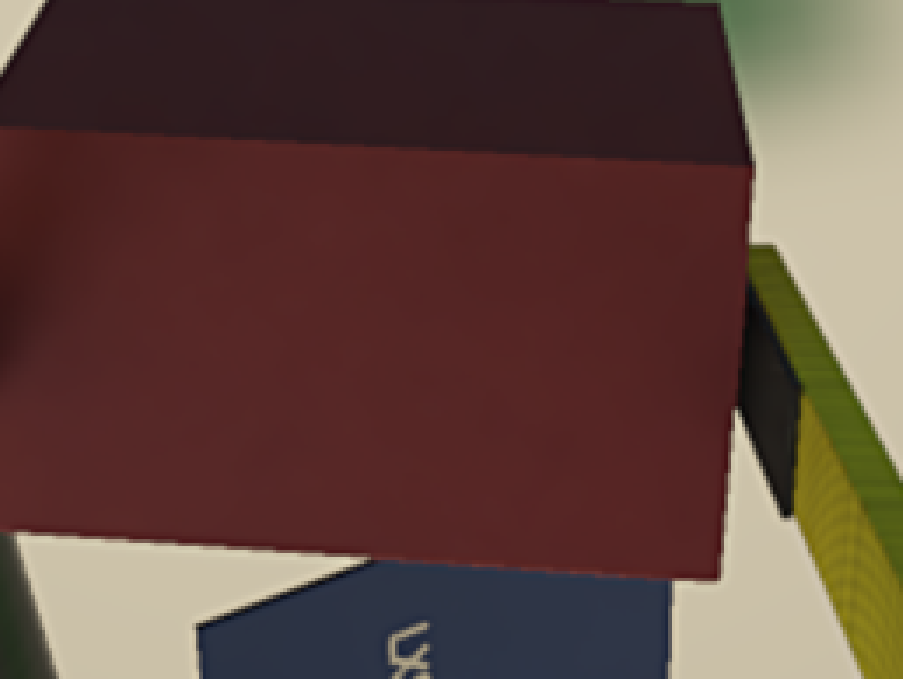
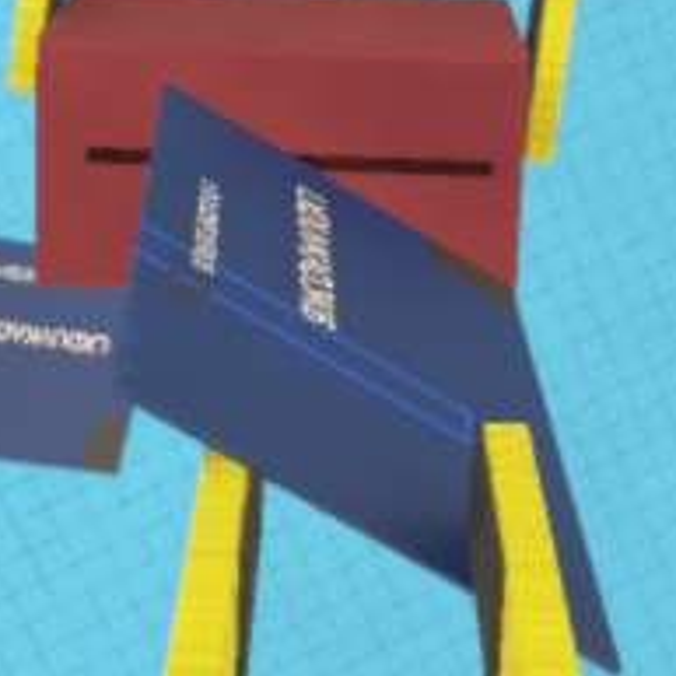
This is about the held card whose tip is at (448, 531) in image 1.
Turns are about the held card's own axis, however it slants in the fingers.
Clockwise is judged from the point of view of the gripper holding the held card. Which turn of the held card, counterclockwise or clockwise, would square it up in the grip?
Counterclockwise
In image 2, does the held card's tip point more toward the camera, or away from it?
Away
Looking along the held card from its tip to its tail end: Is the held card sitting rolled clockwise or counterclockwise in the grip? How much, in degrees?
31° counterclockwise
